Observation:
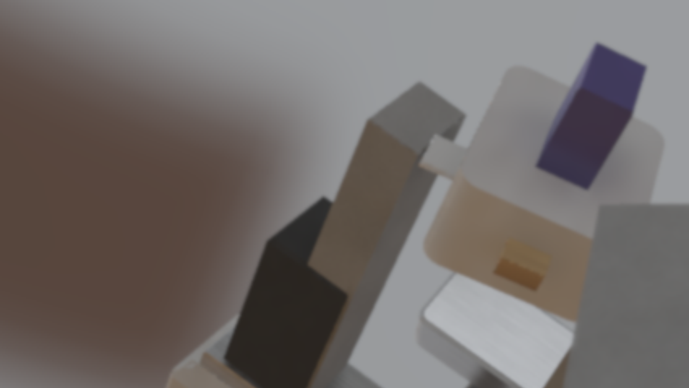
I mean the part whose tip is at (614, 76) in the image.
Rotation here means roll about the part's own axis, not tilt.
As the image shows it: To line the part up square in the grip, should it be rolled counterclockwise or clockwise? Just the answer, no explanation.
clockwise
